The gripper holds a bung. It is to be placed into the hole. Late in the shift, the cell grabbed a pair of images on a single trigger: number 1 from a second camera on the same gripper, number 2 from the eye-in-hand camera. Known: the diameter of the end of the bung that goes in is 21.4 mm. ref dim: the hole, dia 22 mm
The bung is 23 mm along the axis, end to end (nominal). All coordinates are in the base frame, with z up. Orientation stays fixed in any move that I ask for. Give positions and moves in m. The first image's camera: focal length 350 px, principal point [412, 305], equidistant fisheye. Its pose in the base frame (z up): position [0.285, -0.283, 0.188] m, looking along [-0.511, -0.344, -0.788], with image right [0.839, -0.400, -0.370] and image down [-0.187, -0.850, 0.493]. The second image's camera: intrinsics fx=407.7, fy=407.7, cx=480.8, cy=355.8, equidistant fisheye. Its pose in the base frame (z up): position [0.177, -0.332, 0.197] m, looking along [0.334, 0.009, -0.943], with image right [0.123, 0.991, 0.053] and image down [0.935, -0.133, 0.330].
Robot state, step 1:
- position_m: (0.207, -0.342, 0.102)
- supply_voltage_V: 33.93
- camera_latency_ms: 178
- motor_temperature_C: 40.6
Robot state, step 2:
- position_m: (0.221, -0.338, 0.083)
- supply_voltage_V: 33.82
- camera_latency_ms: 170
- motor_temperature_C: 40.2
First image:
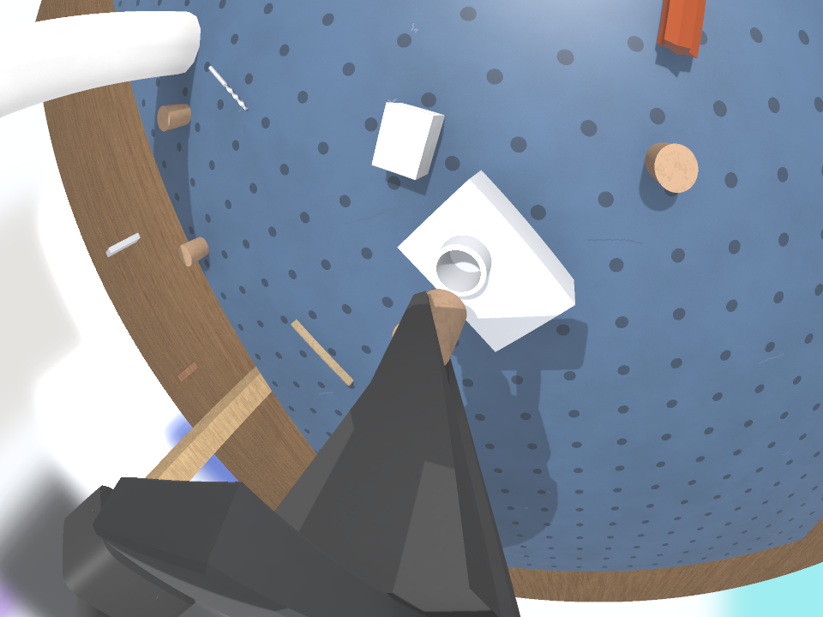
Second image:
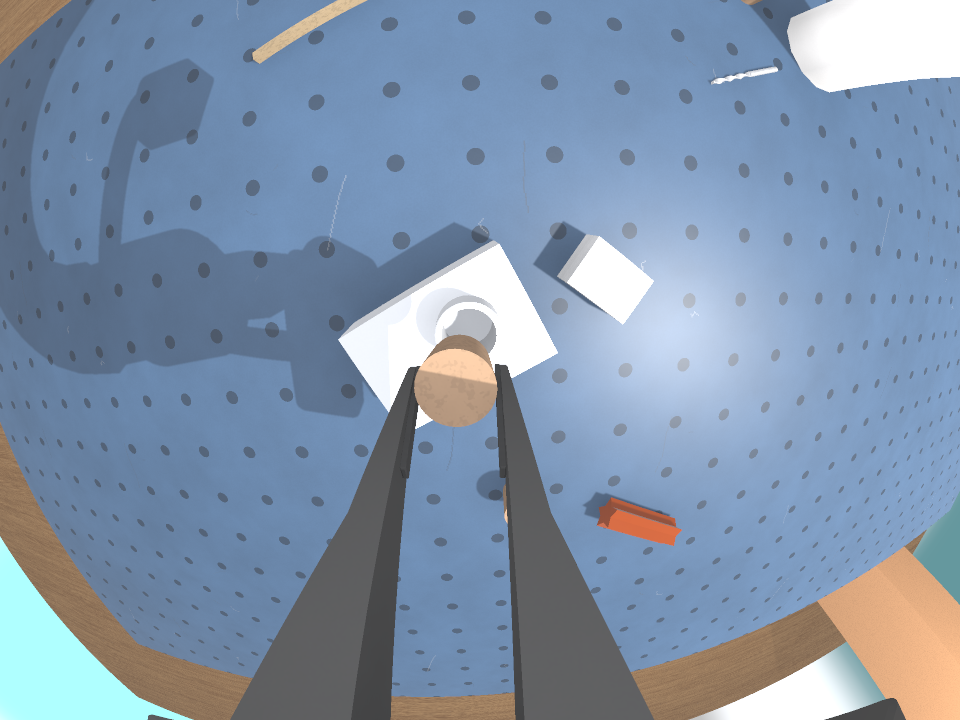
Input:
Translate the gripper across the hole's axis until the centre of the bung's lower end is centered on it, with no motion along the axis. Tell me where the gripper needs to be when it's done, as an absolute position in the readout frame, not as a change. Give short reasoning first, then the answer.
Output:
Now at (0.221, -0.338, 0.083)
Move by (0.000, 0.004, 0.000)
x: 0.221 + 0.000 = 0.221
y: -0.338 + 0.004 = -0.334
z: 0.083 + 0.000 = 0.083
So: (0.221, -0.334, 0.083)
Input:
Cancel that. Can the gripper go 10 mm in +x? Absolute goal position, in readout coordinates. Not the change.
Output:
(0.231, -0.338, 0.083)
